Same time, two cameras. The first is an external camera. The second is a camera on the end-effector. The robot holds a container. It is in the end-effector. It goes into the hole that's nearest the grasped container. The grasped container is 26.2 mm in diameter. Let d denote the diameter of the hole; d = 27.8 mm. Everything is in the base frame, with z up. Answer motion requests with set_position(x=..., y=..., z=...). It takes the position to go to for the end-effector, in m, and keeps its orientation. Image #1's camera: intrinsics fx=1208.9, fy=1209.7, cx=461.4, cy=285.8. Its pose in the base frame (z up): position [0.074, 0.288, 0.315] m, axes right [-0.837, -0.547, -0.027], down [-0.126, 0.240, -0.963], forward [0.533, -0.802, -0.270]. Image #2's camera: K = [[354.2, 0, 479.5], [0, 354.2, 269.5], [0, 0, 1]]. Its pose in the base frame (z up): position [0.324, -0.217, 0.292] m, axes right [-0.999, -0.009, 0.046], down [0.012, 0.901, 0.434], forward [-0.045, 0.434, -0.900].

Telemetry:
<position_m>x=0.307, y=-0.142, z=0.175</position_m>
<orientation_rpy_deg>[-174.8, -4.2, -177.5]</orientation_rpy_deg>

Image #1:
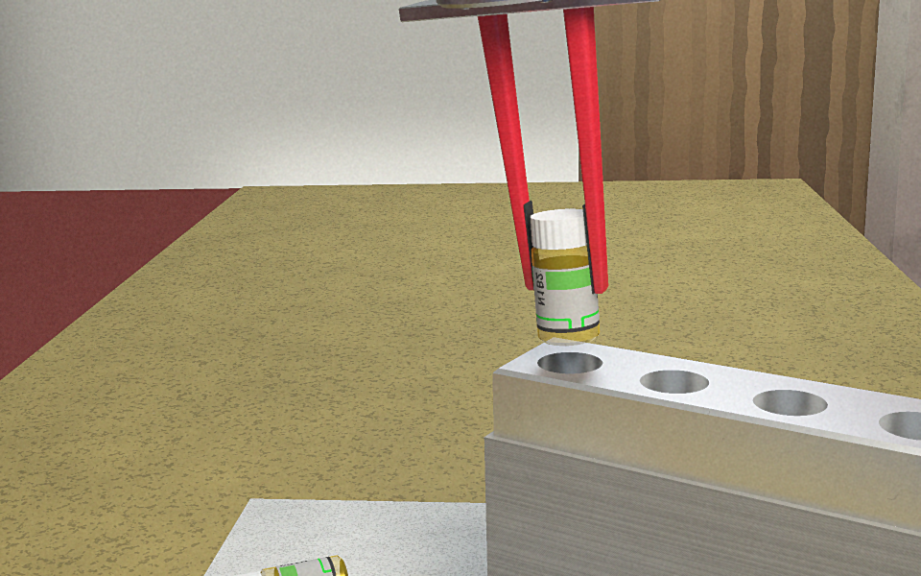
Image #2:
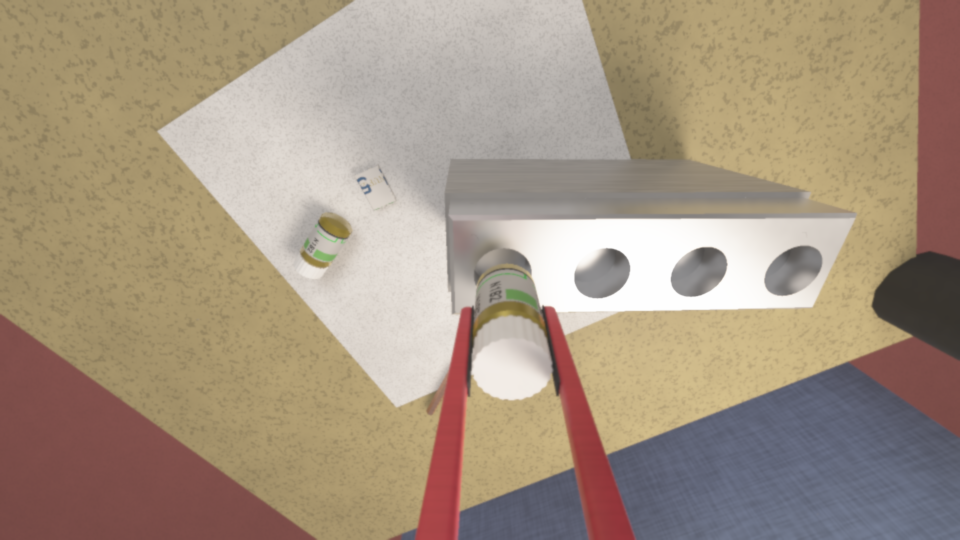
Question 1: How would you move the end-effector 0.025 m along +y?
set_position(x=0.307, y=-0.117, z=0.175)
